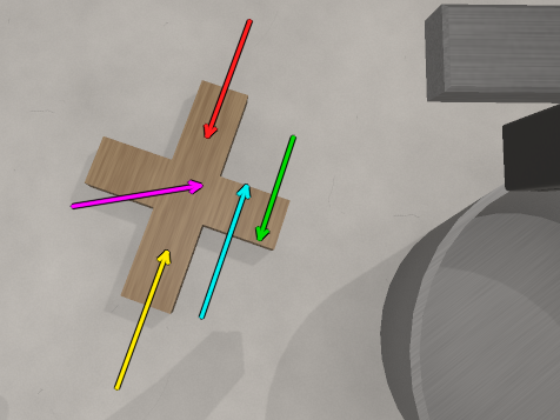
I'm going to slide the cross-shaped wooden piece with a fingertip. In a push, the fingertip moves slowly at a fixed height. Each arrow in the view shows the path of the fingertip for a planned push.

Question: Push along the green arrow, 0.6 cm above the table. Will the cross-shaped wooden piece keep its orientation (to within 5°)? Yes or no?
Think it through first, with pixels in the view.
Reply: The push goes from [293, 137] to [259, 238].
In the view, it goes mostly down.
The center of mass is at [187, 193].
The push's line passes right of the center of mass.
Pushing down, right of the center of mass, turns it clockwise.
Answer: No
